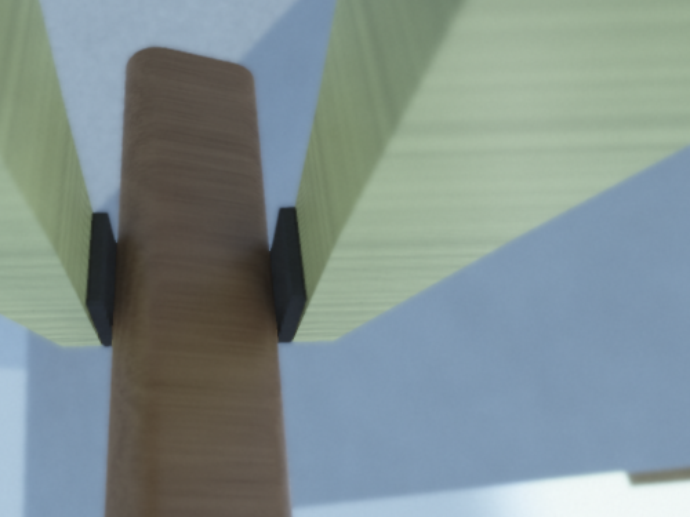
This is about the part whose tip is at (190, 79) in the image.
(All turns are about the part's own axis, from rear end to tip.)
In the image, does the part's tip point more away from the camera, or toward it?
Away
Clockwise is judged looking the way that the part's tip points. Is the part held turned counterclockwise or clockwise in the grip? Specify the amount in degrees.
Clockwise, 18°
